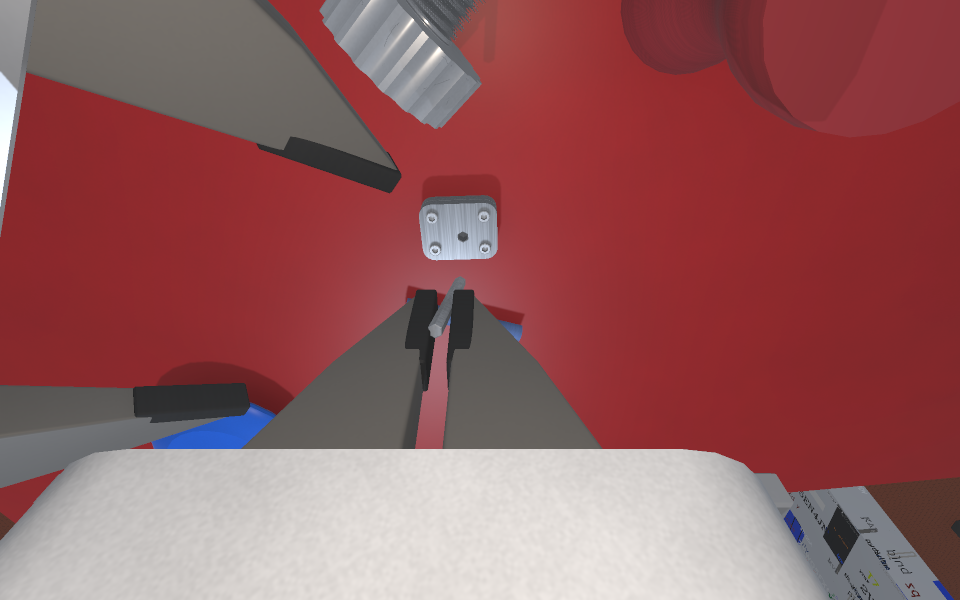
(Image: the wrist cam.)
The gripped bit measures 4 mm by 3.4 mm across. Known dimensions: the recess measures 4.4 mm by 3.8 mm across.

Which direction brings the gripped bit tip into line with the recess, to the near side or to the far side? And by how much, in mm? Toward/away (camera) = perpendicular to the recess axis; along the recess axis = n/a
far side, 5.9 mm
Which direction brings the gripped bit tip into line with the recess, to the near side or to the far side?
far side
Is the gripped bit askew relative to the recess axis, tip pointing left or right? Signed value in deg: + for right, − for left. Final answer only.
7
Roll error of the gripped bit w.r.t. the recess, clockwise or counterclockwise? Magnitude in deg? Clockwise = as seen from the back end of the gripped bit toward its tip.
Hard to tell from this view: probably between 27° clockwise and 1° counterclockwise. I'd look again from closer, or from another side.
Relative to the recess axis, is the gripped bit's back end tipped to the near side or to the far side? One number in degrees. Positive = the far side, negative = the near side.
-13
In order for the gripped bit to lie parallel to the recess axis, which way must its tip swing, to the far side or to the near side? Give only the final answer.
near side
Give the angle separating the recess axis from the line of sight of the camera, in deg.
26°
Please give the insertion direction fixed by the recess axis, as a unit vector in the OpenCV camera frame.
[0.00, -0.55, 0.83]
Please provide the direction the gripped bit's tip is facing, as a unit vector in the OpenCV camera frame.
[0.10, -0.34, 0.94]
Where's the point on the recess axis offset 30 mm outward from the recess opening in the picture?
[459, 271]
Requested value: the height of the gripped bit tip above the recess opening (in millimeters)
46.7 mm
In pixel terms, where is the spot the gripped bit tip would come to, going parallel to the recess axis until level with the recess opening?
[465, 224]
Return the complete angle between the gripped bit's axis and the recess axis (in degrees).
15°
